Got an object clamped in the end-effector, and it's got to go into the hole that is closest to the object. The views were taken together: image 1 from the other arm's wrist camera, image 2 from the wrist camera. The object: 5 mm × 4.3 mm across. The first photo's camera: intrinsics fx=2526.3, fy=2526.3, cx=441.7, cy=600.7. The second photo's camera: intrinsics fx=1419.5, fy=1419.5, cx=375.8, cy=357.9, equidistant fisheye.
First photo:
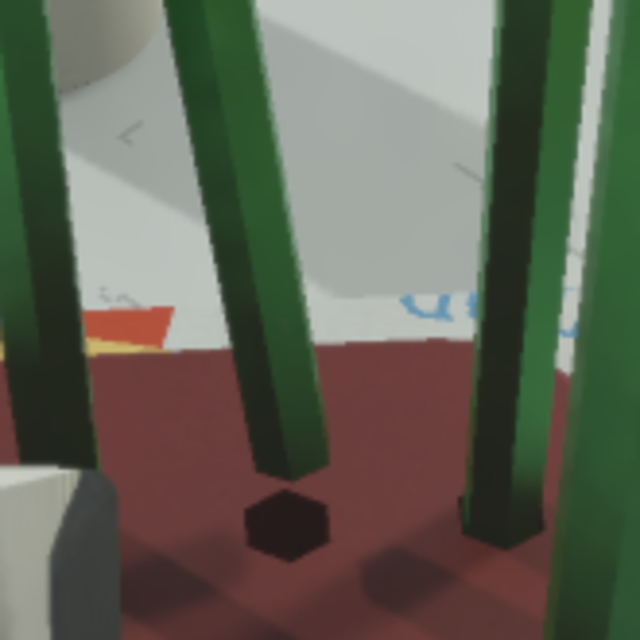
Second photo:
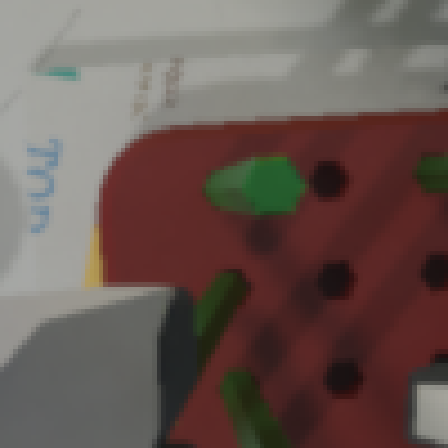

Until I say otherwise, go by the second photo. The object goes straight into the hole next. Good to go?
No. Swing the object's rear end 10° to the right and 7° toward the top of the picture, pivoting on its tip. Turn it 3° anticlockwise, as seen from its rear end. Move the object 0.6 mm to the right. Then guide it straight in.
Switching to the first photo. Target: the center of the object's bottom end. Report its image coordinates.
x=293, y=459
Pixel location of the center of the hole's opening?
x=287, y=525
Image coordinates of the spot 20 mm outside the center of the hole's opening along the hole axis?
x=281, y=290
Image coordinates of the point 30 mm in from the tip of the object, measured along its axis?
x=209, y=1
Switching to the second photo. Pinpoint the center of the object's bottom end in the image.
x=228, y=288
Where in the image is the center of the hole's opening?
x=231, y=289
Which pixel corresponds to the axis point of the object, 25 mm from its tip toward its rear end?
x=200, y=334
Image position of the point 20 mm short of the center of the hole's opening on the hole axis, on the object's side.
x=241, y=301
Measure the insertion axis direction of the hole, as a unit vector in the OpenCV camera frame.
[-0.16, -0.12, 0.98]
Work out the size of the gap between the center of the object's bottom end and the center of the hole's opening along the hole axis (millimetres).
5.4 mm
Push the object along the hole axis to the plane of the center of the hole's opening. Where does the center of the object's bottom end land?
x=226, y=286
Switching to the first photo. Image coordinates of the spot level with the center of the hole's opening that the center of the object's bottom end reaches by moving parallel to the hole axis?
x=294, y=517
